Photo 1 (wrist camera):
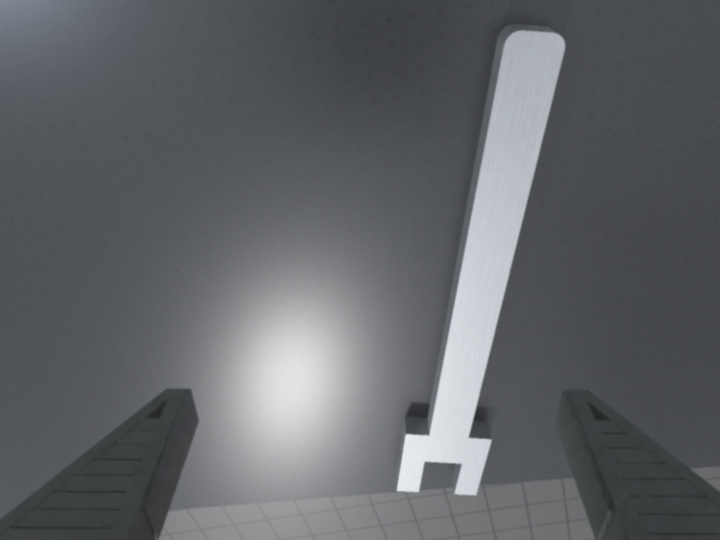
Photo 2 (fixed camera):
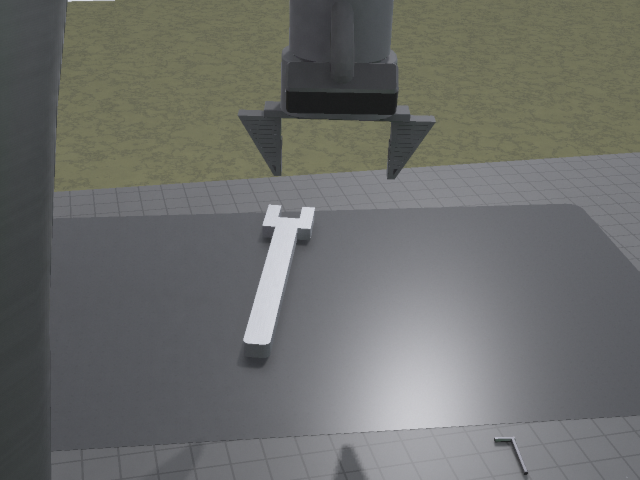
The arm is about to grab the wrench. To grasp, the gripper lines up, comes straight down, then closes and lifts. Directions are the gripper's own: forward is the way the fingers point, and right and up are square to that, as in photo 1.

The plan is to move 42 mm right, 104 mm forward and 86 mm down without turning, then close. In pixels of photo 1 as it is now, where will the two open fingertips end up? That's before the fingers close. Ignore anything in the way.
[384, 368] and [556, 369]

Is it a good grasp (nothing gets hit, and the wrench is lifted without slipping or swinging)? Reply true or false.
false
